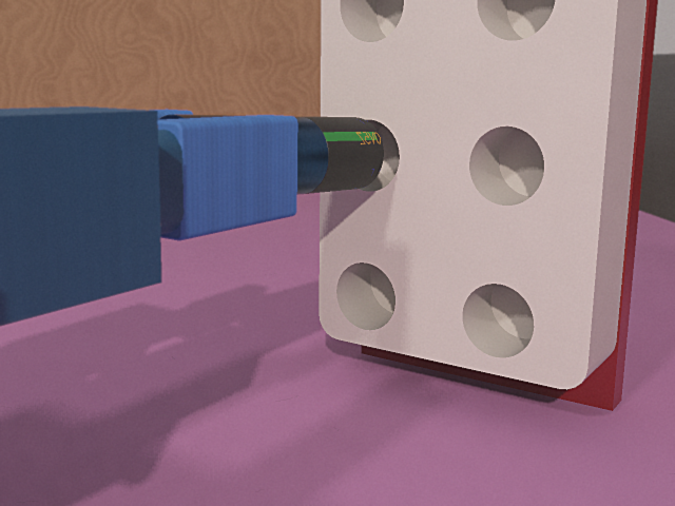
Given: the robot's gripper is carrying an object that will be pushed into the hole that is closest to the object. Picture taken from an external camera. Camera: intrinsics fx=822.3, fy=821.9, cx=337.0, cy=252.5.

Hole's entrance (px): (368, 155)
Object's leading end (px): (355, 153)
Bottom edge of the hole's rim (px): (373, 191)
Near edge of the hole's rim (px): (399, 151)
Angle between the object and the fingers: 5°
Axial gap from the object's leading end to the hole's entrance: 7 mm
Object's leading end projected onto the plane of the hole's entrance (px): (368, 151)
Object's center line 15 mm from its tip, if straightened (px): (326, 157)
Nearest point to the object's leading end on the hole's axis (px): (355, 157)
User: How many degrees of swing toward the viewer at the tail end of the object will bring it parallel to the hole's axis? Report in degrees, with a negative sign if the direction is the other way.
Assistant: 4
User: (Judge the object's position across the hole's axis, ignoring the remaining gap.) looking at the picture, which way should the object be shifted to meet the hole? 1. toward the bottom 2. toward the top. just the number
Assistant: 1
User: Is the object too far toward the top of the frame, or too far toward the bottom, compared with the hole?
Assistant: Too far toward the top
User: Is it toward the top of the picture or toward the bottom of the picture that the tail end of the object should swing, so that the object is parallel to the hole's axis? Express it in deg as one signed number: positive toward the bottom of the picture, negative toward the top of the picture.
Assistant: 3
